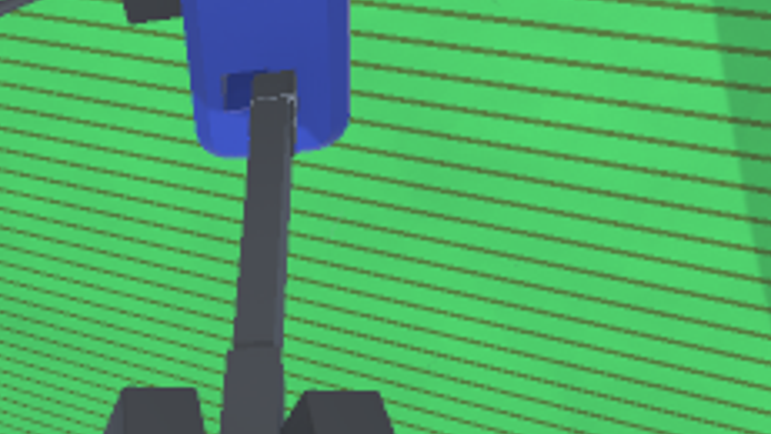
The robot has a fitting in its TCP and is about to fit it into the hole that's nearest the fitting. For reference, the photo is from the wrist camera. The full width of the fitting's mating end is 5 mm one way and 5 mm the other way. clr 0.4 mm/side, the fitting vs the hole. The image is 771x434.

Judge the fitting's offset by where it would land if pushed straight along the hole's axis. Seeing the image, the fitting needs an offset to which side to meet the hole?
The left
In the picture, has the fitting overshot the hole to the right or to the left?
It has overshot to the right.
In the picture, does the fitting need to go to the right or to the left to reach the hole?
It needs to go to the left.
